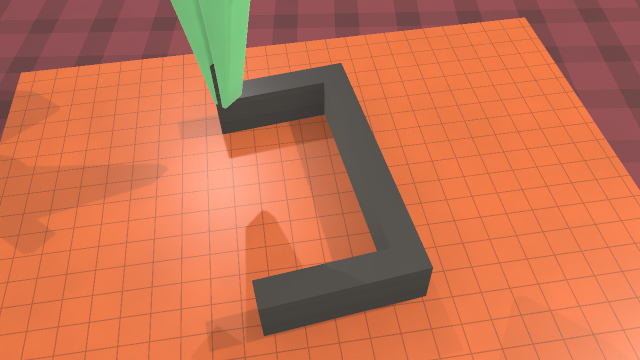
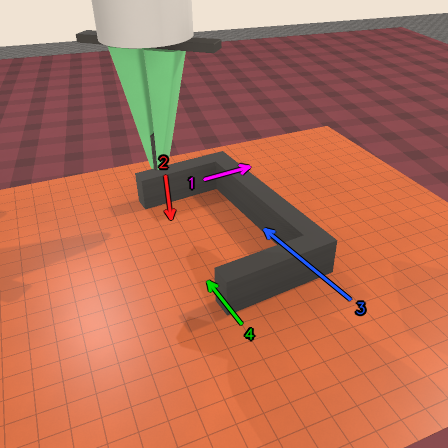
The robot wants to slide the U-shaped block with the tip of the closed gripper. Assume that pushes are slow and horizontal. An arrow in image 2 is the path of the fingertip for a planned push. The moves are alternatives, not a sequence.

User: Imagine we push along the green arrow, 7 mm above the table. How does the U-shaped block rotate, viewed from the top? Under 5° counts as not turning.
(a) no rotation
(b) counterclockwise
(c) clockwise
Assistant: c

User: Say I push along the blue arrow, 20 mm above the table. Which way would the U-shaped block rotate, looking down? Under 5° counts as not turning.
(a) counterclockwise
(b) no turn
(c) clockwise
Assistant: b
